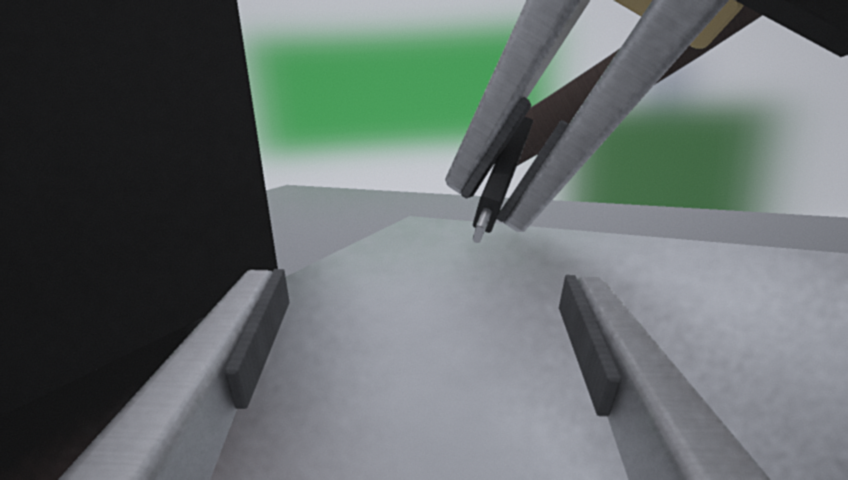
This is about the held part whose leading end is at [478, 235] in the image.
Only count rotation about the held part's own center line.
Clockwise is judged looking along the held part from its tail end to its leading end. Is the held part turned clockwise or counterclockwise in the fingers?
clockwise
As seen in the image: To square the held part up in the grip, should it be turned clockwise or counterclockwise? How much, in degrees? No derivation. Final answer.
clockwise, 7°
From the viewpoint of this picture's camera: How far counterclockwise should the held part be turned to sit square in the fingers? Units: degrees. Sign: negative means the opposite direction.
-7
